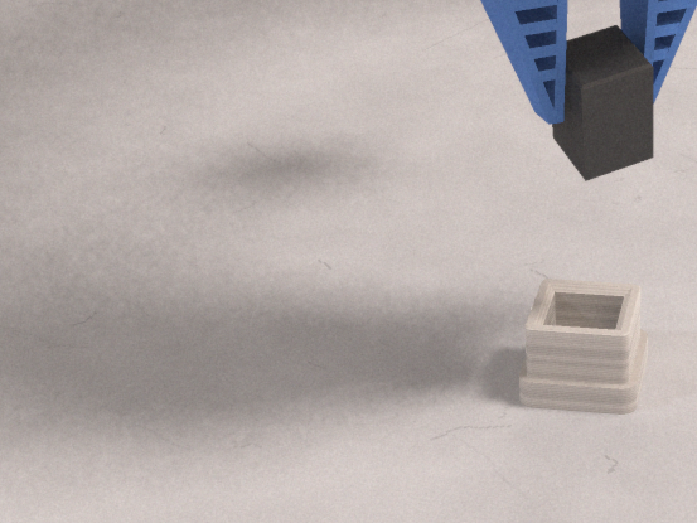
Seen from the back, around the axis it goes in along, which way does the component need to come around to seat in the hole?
Clockwise
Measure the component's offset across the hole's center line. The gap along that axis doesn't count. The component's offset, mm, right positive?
5.1 mm
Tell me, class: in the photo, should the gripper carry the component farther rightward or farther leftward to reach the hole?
It should carry it farther leftward.
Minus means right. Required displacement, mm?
5.1 mm
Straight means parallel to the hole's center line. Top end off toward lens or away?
toward
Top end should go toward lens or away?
away
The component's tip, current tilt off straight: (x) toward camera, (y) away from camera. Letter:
y
